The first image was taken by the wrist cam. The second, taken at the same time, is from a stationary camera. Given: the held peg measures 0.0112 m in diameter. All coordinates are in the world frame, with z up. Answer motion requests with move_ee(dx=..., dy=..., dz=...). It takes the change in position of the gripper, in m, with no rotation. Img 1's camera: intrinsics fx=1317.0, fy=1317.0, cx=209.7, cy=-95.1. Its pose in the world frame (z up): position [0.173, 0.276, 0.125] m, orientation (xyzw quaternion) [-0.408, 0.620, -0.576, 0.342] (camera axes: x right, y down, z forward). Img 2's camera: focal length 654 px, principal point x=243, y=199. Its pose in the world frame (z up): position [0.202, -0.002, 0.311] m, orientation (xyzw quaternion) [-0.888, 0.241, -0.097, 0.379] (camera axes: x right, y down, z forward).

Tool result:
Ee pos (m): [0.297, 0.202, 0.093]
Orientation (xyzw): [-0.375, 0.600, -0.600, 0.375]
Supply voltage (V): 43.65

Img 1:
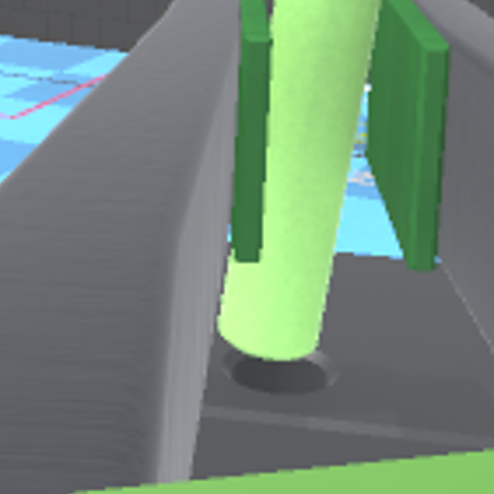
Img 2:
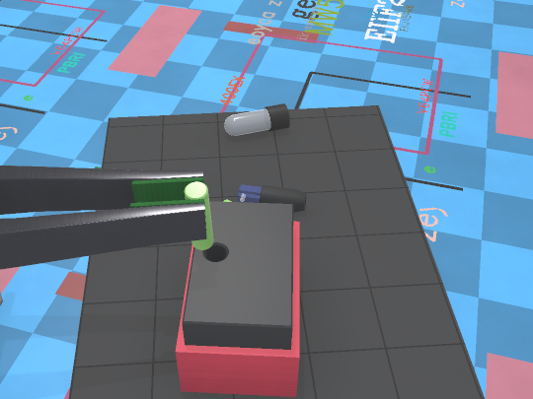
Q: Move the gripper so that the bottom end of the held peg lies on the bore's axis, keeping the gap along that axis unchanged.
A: move_ee(dx=0.005, dy=-0.005, dz=0.000)
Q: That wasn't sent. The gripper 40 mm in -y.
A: move_ee(dx=0.000, dy=-0.040, dz=0.000)
